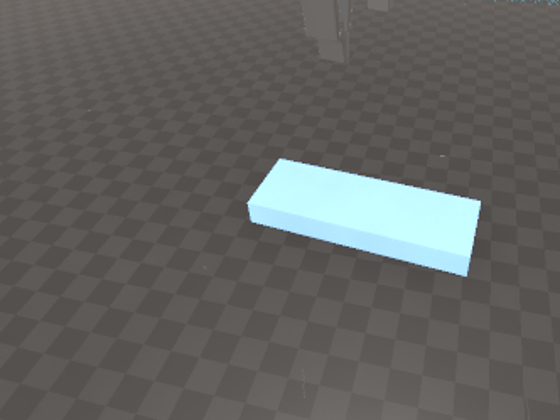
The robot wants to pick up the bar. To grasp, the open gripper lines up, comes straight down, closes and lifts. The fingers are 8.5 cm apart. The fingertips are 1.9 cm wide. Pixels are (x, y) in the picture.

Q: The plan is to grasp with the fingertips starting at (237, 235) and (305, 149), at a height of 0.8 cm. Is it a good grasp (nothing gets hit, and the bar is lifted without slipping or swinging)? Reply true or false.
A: true
